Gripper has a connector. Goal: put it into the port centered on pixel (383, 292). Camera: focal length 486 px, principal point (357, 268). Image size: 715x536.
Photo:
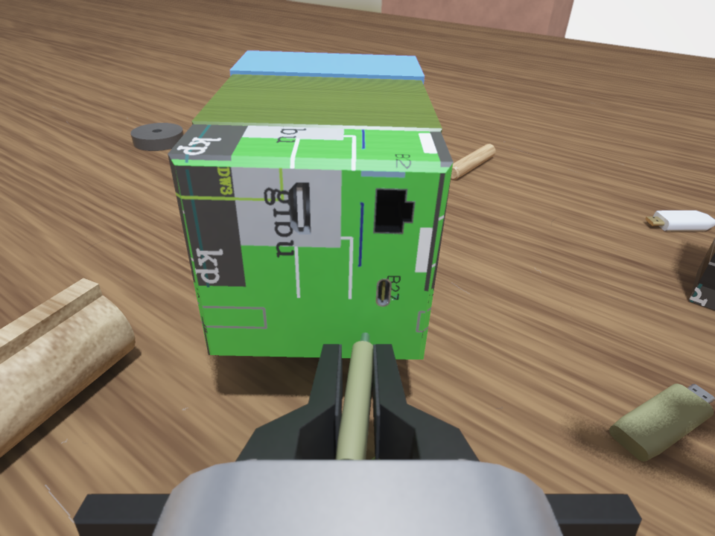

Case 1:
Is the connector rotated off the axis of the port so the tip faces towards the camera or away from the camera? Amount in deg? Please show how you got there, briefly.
Tip at (365, 342)
30 mm back along its center line: (355, 426)
If it were straight, that would be at (367, 429)
The difference has a component of 2.5 px towards the camera
At about 2.63 px/mm, that's 2.5 / 2.63 = 1.0 mm
Its back end leans asin(1.0 / 30) = 2° that way, so its tip points away from the camera
Answer: Away, 2°
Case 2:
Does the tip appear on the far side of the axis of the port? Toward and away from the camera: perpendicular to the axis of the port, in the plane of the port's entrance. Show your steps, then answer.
Tip at (365, 342), port at (383, 292)
Gap along the axis ≈ 4.5 mm
Pushed straight in, it lands at (365, 332)
Its miss has a component of 38.7 px away from the camera
Scale that way ≈ 2.64 px/mm
Offset = 38.7 / 2.64 = 14.7 mm
Answer: Yes
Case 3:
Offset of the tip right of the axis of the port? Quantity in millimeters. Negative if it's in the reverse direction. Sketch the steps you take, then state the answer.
Tip at (365, 342), port at (383, 292)
Gap along the axis ≈ 4.5 mm
Pushed straight in, it lands at (365, 332)
Its miss has a component of 20.1 px left
Scale that way ≈ 3.44 px/mm
Offset = 20.1 / 3.44 = 5.8 mm
Answer: -5.8
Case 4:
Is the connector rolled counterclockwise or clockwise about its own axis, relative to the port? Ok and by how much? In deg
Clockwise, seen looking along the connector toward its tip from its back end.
Counterclockwise, 2°
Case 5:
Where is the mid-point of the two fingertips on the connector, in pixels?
(357, 369)
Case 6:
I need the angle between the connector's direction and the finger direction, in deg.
9°
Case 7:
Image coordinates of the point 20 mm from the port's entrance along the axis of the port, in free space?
(387, 342)
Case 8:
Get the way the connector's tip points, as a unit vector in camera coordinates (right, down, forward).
[0.10, -0.55, 0.83]
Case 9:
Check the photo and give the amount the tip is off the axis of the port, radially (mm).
15.8 mm
